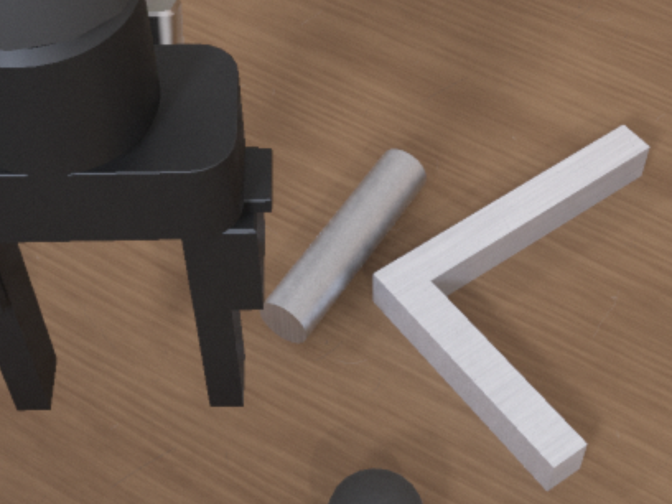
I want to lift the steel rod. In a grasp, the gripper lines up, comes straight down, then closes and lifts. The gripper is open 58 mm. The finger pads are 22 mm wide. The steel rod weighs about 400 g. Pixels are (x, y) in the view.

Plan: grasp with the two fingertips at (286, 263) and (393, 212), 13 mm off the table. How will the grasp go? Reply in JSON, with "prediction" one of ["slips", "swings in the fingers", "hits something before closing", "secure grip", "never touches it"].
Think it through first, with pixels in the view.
Way in: a finger hits the steel rod at (384, 181).
Answer: {"prediction": "hits something before closing"}
